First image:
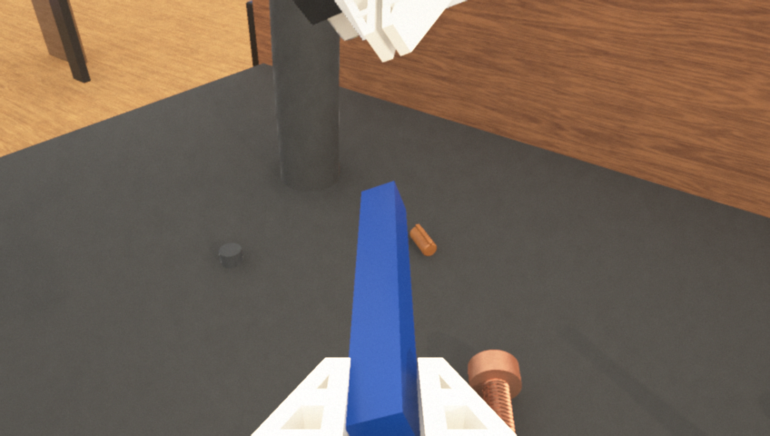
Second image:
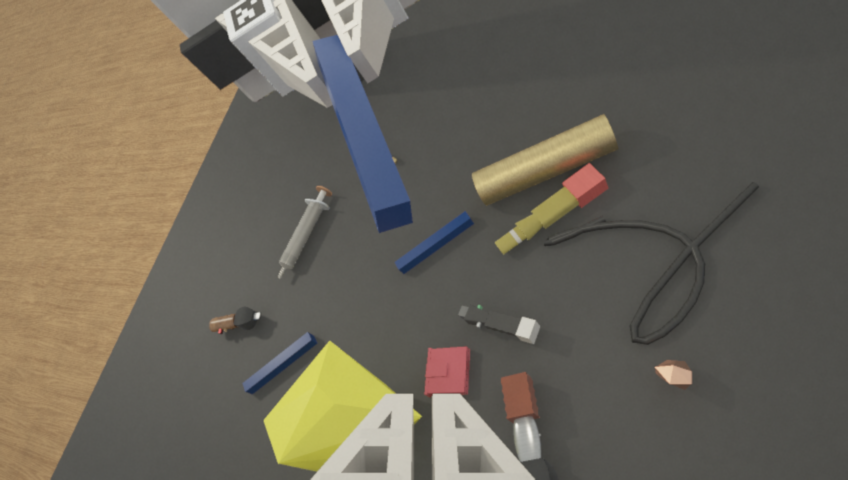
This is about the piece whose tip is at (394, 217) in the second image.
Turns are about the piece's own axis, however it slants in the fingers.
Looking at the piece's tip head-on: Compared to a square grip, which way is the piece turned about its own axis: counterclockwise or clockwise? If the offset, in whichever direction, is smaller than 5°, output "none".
clockwise
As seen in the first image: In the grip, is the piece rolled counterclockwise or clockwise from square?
counterclockwise
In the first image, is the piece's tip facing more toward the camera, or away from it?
away
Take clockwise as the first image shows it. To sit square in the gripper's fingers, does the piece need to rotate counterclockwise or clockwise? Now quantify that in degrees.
20.6° clockwise
